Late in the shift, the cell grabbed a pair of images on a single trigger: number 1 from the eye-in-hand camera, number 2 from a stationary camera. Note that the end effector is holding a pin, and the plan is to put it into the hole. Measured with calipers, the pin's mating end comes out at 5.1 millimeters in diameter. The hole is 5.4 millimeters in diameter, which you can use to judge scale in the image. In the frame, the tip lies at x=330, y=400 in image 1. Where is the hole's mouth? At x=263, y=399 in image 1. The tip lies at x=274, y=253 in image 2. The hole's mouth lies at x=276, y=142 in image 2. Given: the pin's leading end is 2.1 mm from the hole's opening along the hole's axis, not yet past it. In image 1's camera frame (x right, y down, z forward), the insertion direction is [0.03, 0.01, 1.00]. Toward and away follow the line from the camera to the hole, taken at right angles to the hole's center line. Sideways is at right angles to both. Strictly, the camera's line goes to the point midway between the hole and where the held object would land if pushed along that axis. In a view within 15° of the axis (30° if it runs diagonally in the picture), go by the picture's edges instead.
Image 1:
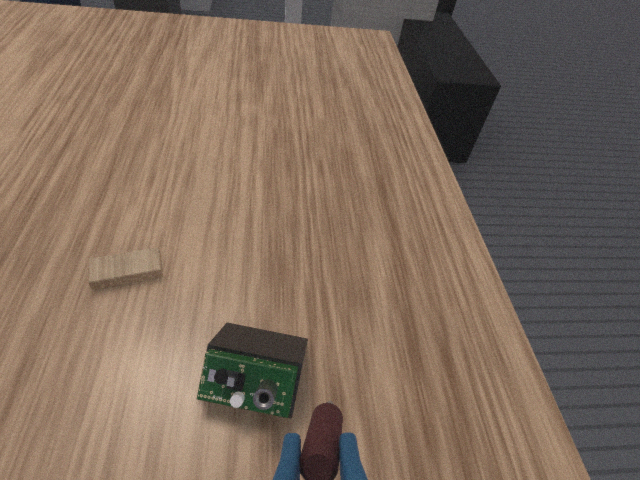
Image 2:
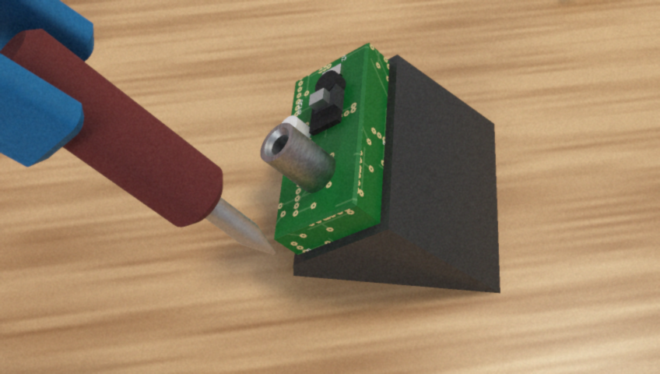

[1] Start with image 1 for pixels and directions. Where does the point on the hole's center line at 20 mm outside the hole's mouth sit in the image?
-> x=256, y=415
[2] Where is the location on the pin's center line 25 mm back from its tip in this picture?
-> x=326, y=421
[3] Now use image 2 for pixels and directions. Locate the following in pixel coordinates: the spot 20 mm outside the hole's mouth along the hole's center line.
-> x=213, y=94
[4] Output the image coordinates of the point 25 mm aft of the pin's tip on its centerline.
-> x=184, y=186
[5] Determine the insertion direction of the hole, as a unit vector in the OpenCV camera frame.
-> [0.66, 0.48, 0.58]
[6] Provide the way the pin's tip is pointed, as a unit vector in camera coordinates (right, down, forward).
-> [0.64, 0.54, 0.55]
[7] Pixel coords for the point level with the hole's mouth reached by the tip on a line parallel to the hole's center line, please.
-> x=281, y=257
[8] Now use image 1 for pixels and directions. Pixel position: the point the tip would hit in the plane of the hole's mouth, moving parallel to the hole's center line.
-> x=330, y=399
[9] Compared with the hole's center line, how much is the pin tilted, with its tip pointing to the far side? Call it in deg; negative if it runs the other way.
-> 0
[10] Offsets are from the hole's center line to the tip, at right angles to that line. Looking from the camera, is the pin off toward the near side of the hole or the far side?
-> Near side
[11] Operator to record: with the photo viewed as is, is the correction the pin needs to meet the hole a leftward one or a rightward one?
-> Leftward
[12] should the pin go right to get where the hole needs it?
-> no
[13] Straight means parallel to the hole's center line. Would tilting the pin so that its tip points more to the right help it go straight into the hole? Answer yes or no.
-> no
